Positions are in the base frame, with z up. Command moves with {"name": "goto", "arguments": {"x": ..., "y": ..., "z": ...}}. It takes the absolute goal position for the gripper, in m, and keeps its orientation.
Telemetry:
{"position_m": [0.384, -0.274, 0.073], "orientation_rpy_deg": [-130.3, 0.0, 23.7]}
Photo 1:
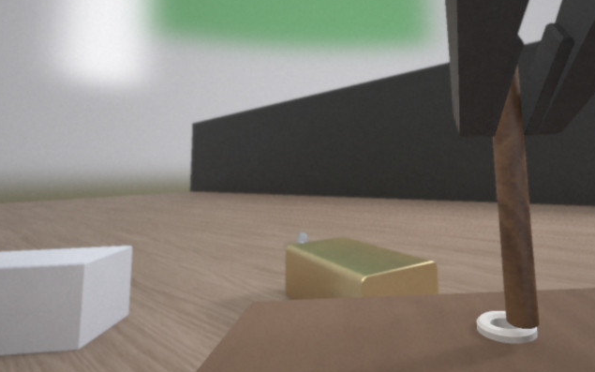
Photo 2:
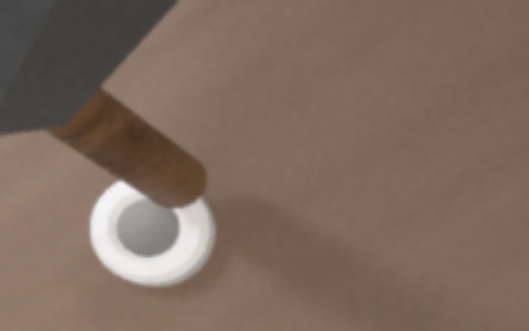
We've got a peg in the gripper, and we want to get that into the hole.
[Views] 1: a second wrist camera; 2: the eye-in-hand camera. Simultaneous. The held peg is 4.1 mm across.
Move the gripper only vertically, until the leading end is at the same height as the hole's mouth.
{"name": "goto", "arguments": {"x": 0.384, "y": -0.274, "z": 0.072}}
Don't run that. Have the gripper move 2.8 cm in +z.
{"name": "goto", "arguments": {"x": 0.384, "y": -0.274, "z": 0.101}}
